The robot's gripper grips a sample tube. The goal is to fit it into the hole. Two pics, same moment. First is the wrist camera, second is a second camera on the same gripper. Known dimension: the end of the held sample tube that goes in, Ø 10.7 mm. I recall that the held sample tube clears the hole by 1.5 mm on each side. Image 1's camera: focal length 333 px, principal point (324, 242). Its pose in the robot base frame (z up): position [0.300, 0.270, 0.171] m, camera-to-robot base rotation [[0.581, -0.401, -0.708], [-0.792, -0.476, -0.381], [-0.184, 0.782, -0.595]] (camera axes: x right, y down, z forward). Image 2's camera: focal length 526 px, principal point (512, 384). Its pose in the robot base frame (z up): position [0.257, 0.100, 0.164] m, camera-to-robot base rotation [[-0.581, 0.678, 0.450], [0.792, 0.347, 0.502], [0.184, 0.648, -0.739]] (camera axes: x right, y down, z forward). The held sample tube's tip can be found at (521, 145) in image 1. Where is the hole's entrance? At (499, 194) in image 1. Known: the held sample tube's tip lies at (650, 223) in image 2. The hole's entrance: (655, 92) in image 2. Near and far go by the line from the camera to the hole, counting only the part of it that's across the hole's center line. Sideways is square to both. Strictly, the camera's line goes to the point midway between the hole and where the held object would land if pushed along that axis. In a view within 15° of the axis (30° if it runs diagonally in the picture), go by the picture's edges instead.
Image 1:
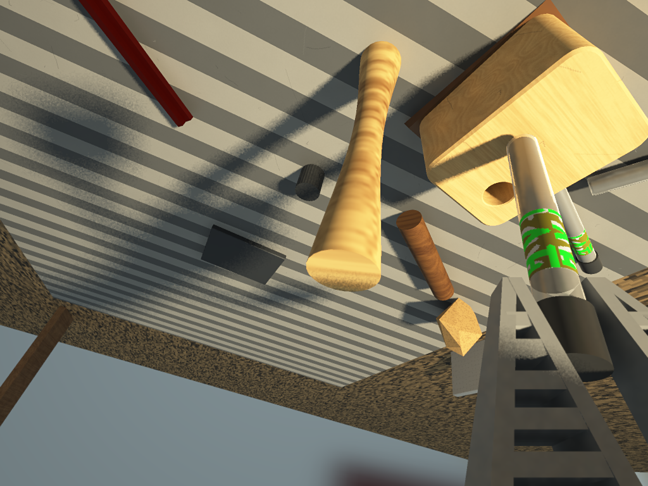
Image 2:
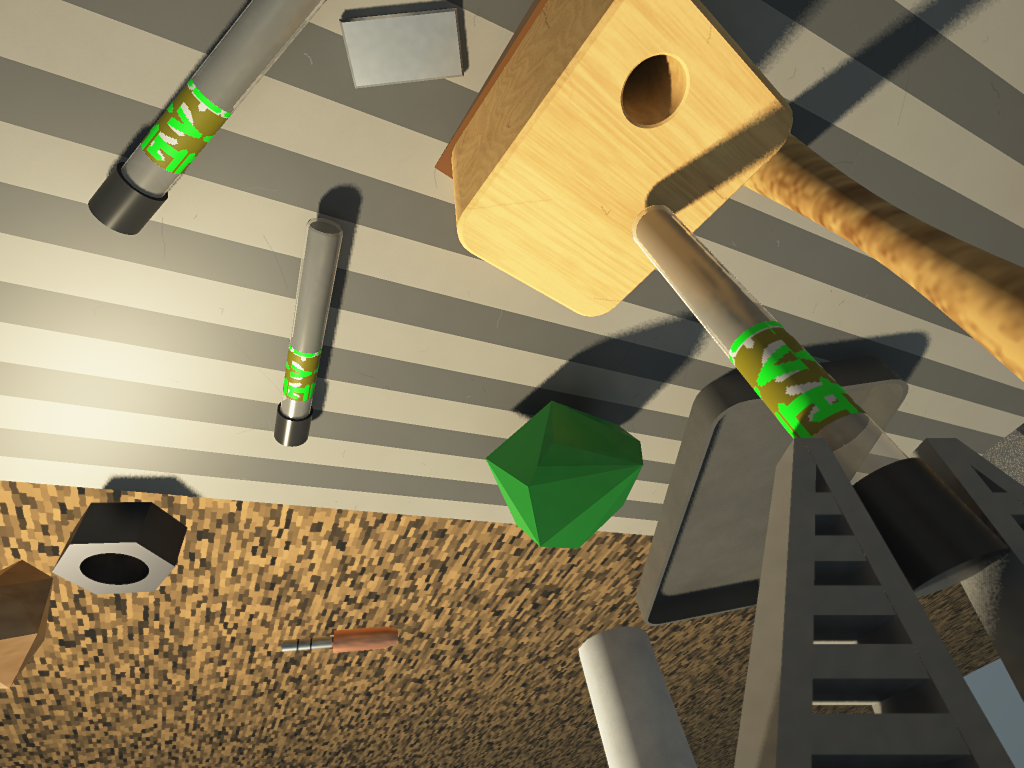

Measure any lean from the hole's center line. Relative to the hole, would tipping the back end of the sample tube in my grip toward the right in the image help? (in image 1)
Yes

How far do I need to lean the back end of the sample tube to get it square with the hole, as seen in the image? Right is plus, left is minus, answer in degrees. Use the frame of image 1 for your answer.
7°

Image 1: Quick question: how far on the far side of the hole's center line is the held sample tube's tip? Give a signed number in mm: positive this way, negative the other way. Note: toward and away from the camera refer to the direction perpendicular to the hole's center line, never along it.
-24.0
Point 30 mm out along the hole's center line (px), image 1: (517, 242)
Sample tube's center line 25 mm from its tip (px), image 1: (530, 183)
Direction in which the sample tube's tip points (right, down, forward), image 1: [0.26, -0.71, 0.65]
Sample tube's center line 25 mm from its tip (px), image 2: (702, 282)
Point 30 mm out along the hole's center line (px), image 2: (707, 153)
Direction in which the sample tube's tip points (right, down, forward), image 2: [-0.26, -0.70, 0.66]
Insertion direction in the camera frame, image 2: [-0.11, -0.73, 0.68]
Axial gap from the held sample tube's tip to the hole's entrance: 4.7 mm
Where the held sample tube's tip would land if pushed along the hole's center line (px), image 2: (644, 213)
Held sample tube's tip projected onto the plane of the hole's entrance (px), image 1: (518, 138)

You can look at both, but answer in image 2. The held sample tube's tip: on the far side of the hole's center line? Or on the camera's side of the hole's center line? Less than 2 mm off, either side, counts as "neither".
Far side
